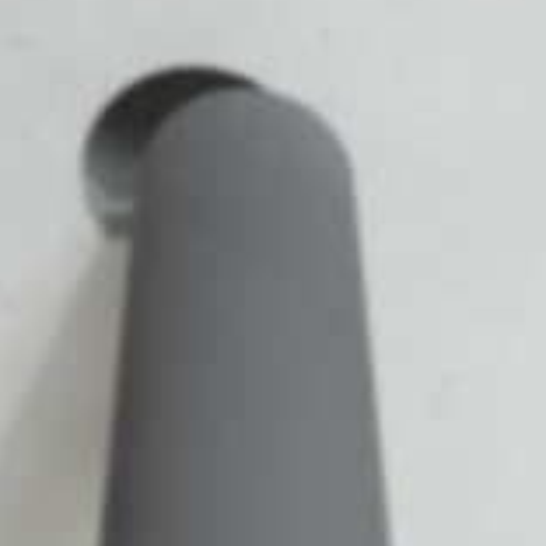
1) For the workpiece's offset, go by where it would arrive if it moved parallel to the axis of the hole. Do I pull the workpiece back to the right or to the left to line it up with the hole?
left
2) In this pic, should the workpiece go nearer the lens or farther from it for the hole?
Nearer
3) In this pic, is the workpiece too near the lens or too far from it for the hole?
Too far
